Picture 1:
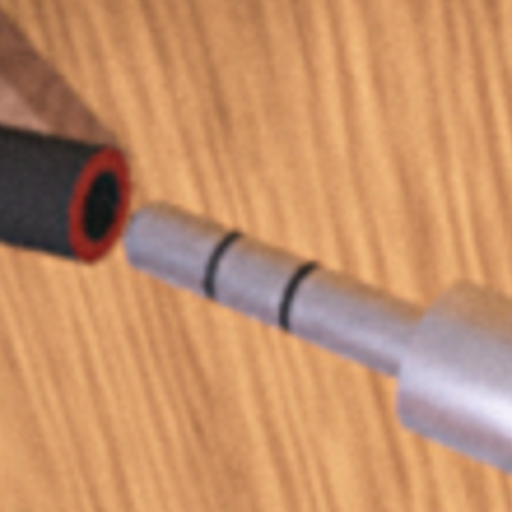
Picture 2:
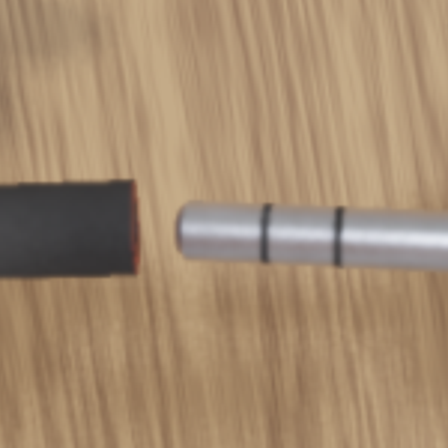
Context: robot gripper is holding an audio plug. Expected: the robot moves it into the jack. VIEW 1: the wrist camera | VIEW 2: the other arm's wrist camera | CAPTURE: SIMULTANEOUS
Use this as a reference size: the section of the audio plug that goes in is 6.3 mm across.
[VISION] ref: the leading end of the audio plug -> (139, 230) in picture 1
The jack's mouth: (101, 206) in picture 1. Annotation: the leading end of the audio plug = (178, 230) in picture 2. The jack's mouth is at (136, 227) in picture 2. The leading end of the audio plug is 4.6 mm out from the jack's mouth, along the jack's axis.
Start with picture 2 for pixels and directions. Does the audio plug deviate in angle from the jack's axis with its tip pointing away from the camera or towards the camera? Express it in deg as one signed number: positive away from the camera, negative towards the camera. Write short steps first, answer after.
If it were straight, the audio plug would be seen about 88° from end-on
It's seen about 79° from end-on
Its rear end leans 88 - 79 = 9° towards the camera, so its tip points away from the camera
So: 9

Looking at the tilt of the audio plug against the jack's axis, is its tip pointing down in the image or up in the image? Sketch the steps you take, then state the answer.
Tip at (178, 230)
20 mm back along its center line: (368, 238)
If it were straight, that would be at (367, 225)
The difference has a component of 12.9 px down in the image
At about 9.63 px/mm, that's 12.9 / 9.63 = 1.3 mm
Its rear end leans asin(1.3 / 20) = 4° that way, so its tip points up in the image
So: up

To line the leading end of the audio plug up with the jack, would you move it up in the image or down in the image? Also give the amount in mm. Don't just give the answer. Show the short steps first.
Tip at (178, 230), jack at (136, 227)
Gap along the axis ≈ 4.6 mm
Pushed straight in, it lands at (135, 231)
Its miss has a component of 3.5 px down in the image
Scale that way ≈ 9.42 px/mm
Offset = 3.5 / 9.42 = 0.4 mm
So: 0.4 mm up
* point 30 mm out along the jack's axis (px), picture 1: (421, 278)
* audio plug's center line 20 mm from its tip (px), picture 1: (336, 312)
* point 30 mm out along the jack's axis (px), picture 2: (416, 220)
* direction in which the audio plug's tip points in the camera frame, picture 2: [-0.96, -0.05, 0.27]
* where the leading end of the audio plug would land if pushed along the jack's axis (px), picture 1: (92, 219)

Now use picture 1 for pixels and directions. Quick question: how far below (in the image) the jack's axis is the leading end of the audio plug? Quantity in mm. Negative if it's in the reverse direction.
1.3

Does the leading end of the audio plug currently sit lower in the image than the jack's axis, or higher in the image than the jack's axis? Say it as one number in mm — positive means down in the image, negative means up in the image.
1.3
